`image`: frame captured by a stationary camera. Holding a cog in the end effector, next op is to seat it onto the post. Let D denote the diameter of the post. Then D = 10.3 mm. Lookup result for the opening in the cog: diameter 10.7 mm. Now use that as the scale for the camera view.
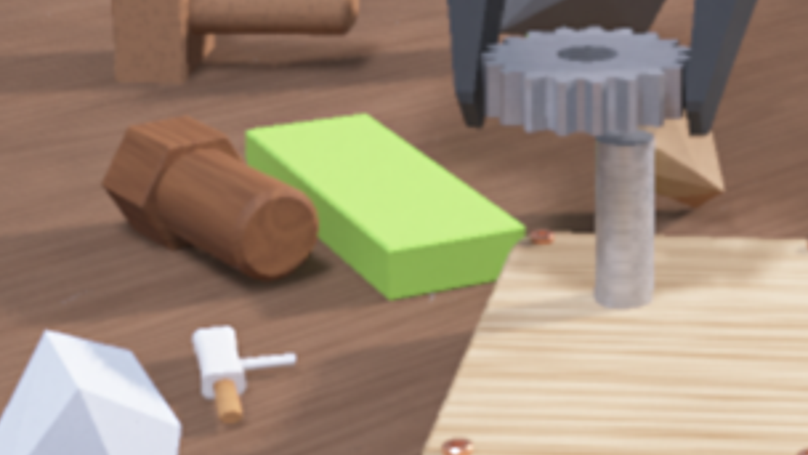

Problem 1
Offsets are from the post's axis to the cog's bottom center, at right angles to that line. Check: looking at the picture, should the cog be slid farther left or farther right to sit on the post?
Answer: Farther right
